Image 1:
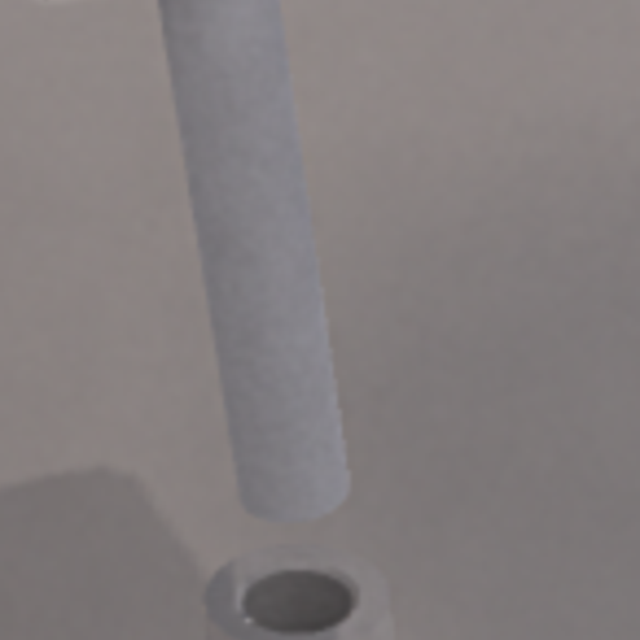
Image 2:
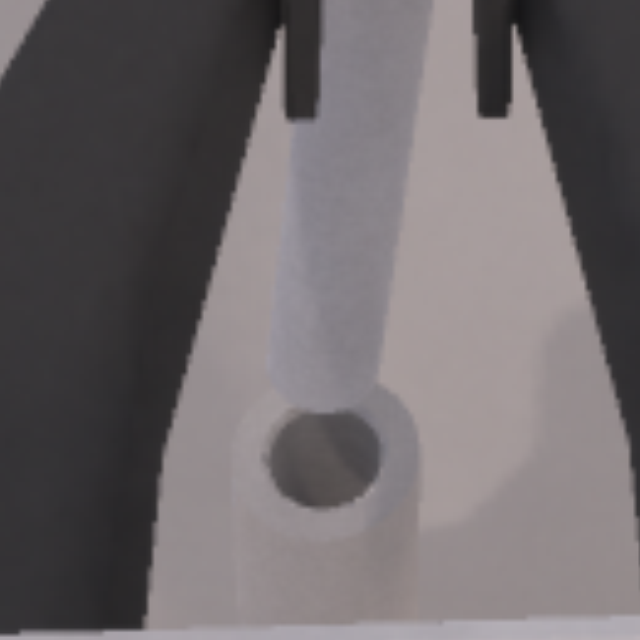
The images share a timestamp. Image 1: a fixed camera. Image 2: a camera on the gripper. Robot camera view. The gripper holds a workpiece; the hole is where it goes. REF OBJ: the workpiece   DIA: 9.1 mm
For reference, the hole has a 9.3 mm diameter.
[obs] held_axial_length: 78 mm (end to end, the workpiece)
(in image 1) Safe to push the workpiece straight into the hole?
Not yet. Swing the workpiece's top 5.7 degrees right, pivoting on its leading end. Then slide it straight in.

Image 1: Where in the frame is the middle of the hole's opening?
[297, 596]

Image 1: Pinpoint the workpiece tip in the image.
[294, 490]

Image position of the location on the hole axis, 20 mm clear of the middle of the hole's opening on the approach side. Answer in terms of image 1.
[291, 395]

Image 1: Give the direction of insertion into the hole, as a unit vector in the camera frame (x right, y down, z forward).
[0.06, 0.88, 0.47]

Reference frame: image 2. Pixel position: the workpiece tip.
[323, 363]

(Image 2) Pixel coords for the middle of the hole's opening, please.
[325, 452]

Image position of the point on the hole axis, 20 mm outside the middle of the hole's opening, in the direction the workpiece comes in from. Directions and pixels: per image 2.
[322, 279]

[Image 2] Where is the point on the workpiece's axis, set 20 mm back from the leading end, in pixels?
[346, 182]

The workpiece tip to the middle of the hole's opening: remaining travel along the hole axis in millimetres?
10.7 mm

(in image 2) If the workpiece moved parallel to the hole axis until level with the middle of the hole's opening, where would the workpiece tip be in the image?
[324, 453]

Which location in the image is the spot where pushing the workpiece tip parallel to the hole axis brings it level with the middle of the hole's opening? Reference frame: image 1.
[297, 596]

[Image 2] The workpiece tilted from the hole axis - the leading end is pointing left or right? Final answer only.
left
